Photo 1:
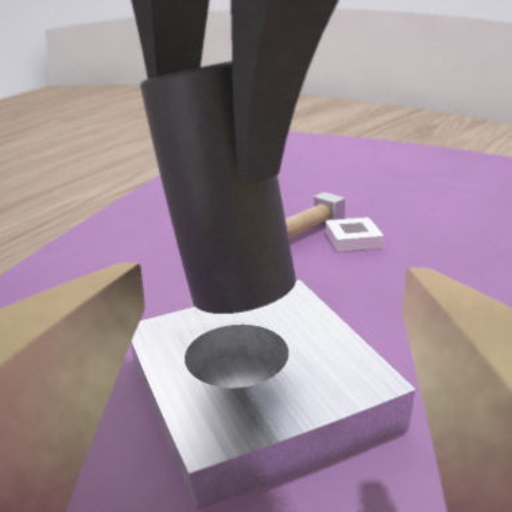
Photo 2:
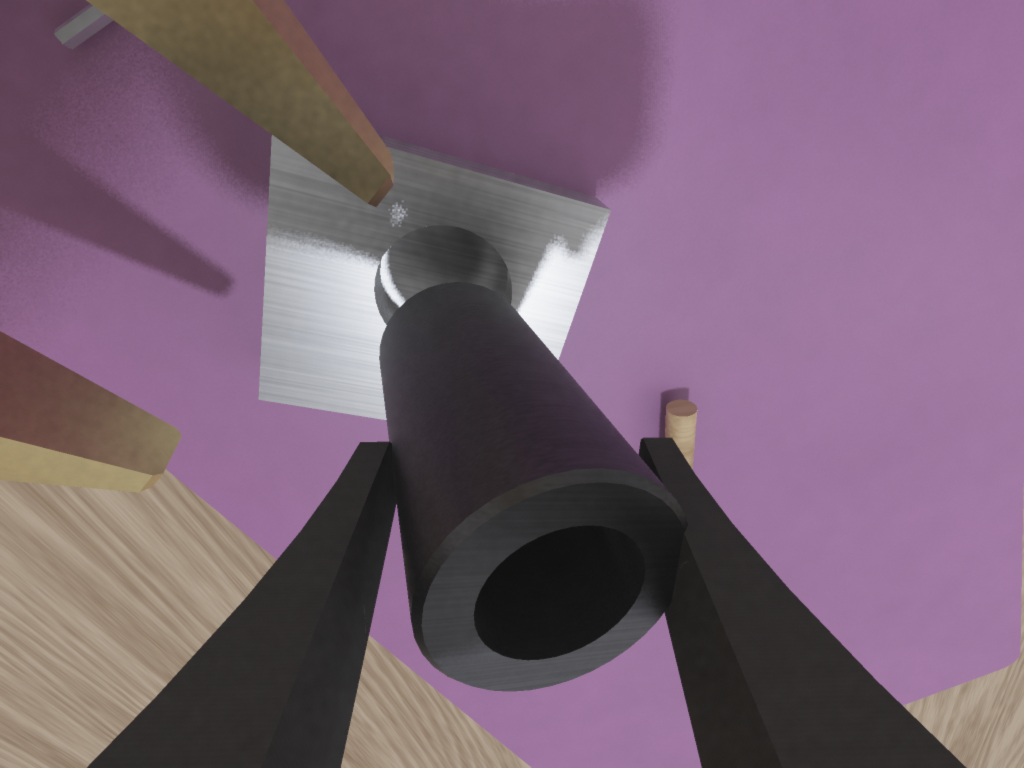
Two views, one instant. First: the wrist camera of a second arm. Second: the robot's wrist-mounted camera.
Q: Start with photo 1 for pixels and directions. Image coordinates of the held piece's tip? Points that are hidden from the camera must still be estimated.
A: (243, 288)

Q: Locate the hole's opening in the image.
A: (236, 353)

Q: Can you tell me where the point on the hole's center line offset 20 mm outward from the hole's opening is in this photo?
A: (231, 297)

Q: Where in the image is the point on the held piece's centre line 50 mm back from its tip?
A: (208, 121)

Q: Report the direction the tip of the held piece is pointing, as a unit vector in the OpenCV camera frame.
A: [0.15, 0.88, 0.45]

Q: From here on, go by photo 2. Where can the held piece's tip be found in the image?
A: (456, 354)

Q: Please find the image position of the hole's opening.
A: (444, 294)

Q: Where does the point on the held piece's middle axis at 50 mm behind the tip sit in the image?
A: (523, 507)

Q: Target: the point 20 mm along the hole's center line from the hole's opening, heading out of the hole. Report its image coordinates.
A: (443, 329)

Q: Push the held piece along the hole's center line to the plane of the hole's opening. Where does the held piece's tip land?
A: (455, 318)

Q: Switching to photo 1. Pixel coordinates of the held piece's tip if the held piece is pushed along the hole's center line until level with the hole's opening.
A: (247, 342)

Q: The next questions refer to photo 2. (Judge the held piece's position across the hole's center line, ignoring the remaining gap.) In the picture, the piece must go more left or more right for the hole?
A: More left

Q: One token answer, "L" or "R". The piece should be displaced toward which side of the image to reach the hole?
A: L

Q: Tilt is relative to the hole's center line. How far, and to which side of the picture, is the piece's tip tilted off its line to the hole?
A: 10° to the left

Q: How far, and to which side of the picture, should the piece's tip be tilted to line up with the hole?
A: 10° to the right

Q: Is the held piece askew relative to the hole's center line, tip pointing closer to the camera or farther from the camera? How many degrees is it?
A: Farther, 4°

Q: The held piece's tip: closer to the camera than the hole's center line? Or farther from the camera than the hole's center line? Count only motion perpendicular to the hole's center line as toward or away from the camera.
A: Farther

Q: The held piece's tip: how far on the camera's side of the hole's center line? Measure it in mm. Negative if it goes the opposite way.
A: -6.0

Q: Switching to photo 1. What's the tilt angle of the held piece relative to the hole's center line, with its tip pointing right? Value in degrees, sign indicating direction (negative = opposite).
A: +8

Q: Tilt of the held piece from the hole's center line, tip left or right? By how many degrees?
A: Right, 8°
